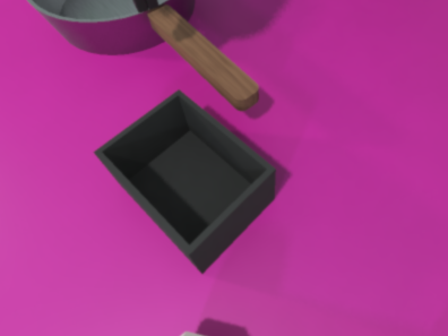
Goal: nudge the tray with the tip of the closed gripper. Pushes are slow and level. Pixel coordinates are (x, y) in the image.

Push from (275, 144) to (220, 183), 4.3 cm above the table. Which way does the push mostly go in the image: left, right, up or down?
left

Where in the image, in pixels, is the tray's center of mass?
(191, 180)

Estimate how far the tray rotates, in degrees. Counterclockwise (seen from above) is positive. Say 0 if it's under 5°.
-26
